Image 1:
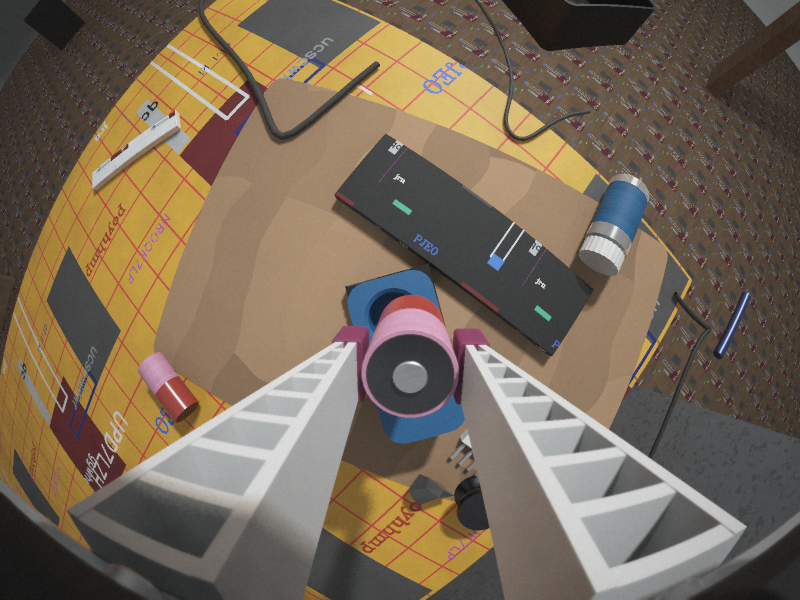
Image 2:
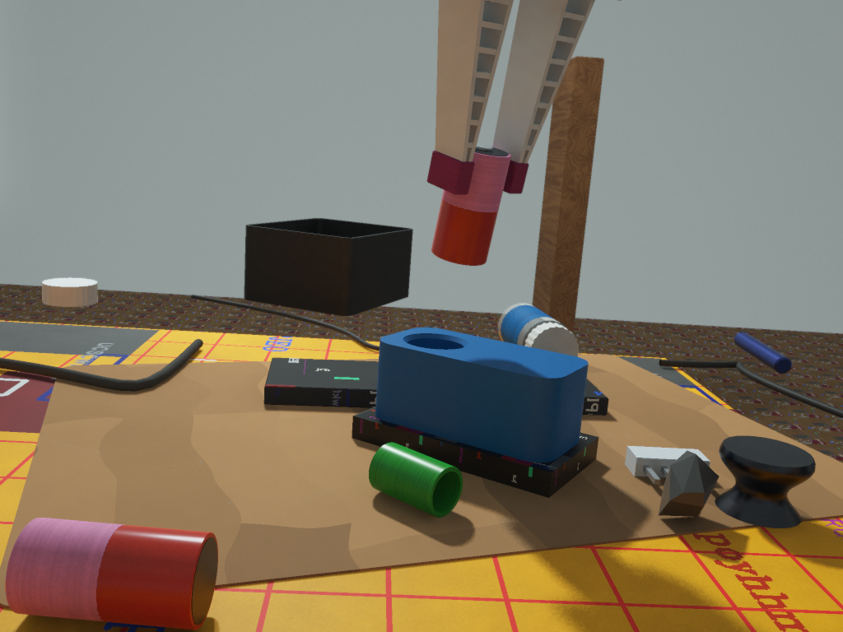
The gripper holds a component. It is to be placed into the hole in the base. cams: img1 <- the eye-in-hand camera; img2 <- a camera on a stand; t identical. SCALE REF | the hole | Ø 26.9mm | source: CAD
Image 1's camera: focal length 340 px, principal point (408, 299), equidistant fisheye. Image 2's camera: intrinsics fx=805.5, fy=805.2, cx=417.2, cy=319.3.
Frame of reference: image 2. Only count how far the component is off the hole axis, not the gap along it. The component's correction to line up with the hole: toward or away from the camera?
Toward

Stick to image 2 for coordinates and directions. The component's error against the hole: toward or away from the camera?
Away

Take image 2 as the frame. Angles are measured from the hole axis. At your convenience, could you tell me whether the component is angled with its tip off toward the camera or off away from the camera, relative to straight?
Away

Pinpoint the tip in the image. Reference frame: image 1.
(411, 326)

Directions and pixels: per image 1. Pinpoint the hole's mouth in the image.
(393, 317)

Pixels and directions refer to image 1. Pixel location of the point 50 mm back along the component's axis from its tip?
(410, 376)

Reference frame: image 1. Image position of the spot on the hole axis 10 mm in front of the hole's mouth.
(392, 318)

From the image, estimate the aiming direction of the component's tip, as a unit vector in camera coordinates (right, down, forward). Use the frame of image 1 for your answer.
[0.01, -0.19, 0.98]

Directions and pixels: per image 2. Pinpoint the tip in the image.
(458, 256)

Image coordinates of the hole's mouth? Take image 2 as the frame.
(435, 341)

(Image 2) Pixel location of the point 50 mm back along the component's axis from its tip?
(482, 149)

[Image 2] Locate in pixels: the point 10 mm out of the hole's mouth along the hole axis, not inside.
(437, 320)

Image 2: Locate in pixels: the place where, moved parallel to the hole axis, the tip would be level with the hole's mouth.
(451, 340)

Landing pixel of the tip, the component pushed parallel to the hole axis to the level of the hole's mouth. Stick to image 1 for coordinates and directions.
(409, 321)

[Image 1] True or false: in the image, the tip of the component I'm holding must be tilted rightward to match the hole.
False

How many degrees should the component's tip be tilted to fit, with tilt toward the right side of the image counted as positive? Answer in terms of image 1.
-1.5°
